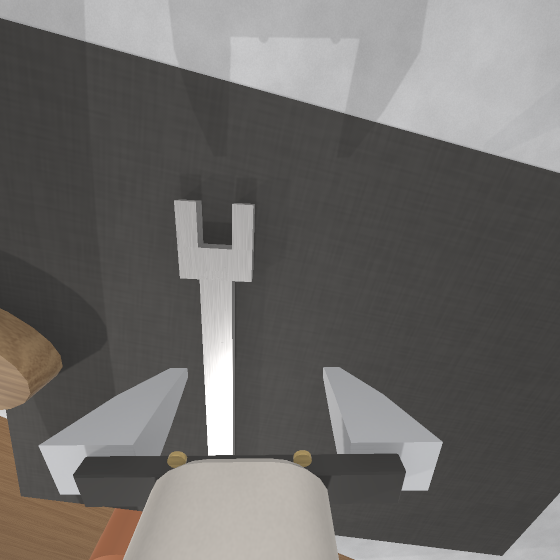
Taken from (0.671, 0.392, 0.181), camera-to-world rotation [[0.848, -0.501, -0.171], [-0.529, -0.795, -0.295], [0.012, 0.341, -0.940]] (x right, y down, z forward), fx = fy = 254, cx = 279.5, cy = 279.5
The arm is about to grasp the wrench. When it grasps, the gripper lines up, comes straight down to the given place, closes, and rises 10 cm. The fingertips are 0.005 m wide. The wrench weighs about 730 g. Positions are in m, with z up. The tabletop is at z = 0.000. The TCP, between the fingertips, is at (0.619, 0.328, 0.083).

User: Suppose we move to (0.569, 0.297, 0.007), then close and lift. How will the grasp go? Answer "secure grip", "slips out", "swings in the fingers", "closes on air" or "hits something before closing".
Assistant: secure grip

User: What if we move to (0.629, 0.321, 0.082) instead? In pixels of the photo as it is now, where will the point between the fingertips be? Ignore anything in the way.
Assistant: (282, 370)

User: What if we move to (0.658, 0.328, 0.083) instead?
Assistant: (329, 332)
